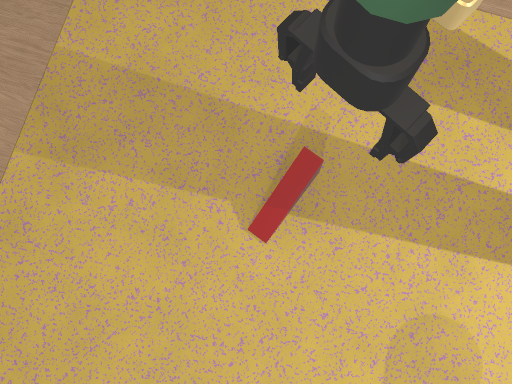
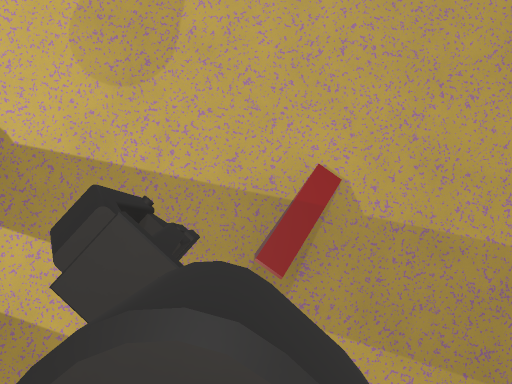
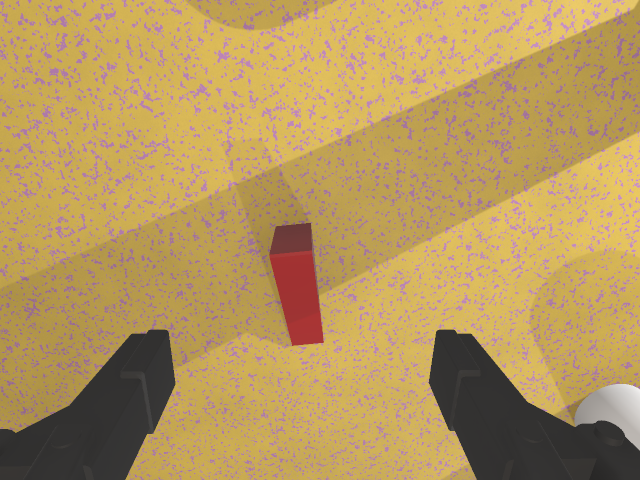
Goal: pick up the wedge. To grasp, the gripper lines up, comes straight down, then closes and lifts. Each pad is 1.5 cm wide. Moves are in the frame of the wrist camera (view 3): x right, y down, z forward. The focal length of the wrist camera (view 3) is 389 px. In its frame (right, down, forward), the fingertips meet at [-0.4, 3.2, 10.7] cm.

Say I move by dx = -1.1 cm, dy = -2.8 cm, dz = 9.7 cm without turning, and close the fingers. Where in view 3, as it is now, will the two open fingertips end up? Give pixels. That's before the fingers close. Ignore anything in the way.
[221, 246] and [357, 247]

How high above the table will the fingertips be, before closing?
4.6 cm

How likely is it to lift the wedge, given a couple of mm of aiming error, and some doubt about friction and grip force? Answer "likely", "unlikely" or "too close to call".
too close to call

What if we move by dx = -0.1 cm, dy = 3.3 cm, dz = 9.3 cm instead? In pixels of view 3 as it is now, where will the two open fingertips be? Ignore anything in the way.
[239, 368] and [377, 367]

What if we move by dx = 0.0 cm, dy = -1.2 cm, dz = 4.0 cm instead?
[213, 294] and [401, 294]

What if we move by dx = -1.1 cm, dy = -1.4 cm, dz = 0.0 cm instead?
[131, 305] and [391, 306]
